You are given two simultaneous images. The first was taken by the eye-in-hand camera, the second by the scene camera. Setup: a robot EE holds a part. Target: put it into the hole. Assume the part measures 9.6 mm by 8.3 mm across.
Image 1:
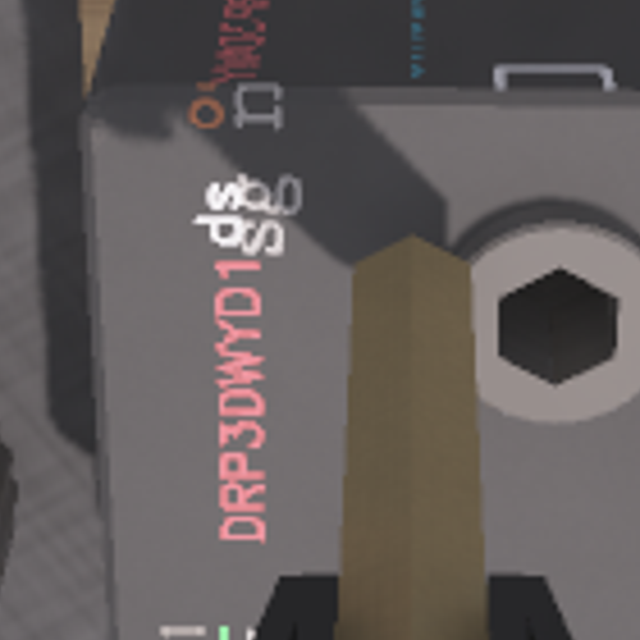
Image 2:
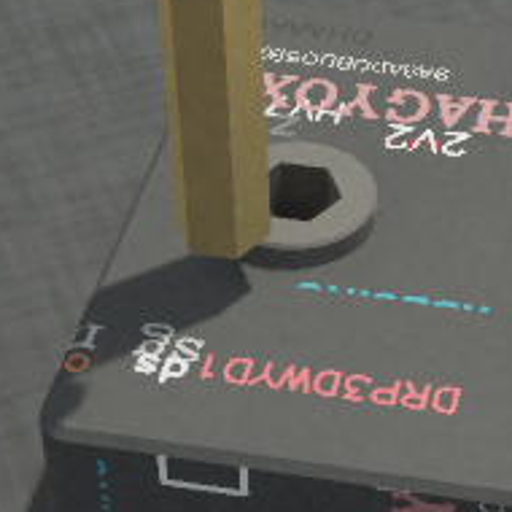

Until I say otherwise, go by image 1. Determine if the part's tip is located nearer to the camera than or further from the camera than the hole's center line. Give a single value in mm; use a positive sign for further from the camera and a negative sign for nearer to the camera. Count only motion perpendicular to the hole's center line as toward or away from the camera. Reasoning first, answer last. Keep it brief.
Image 1: tip at (412, 290), hole at (557, 327)
Image 2: tip at (224, 232), hole at (294, 191)
Let g be the gap along the axis, d the offset away from image 1's camera, and s the offset to the right in image 1
s ≈ -10.4 mm
In image 1 it looks -3.7 mm out along the axis: 0.5 g + 0.86 d + 0.05 s = -3.7
In image 2 it looks -3.8 mm out along the axis: 0.76 g - 0.11 d + 0.64 s = -3.8
Solving: g = 3.0 mm, d = -5.4 mm
Answer: -5.4
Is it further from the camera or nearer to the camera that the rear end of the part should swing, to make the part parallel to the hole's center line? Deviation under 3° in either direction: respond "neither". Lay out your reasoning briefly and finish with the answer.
Tip at (412, 290)
30 mm back along its center line: (412, 532)
If it were straight, that would be at (412, 532)
The difference has a component of 0.0 px nearer to the camera
At about 13.72 px/mm, that's 0.0 / 13.72 = 0.0 mm
Its rear end leans asin(0.0 / 30) = 0° that way
Answer: neither
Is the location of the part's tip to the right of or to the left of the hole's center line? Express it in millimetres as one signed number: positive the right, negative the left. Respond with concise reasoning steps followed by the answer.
Tip at (412, 290), hole at (557, 327)
Gap along the axis ≈ 2.9 mm
Pushed straight in, it lands at (412, 270)
Its miss has a component of 142.2 px to the left
Scale that way ≈ 13.72 px/mm
Offset = 142.2 / 13.72 = 10.4 mm
Answer: -10.4
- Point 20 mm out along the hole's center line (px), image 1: (574, 479)
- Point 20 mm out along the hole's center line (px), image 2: (289, 35)
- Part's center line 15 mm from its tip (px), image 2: (216, 113)
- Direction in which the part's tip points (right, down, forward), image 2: [-0.03, 0.76, 0.65]
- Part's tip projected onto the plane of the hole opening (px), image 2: (225, 253)
